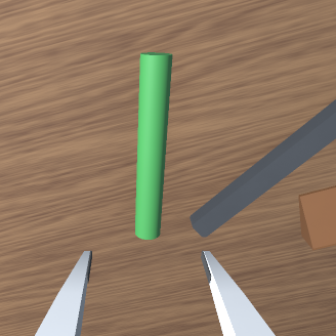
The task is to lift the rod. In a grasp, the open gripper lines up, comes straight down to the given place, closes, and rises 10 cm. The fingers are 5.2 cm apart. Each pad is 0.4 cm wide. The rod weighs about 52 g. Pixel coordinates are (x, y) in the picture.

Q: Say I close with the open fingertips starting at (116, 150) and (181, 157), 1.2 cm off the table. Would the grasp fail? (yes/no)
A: no
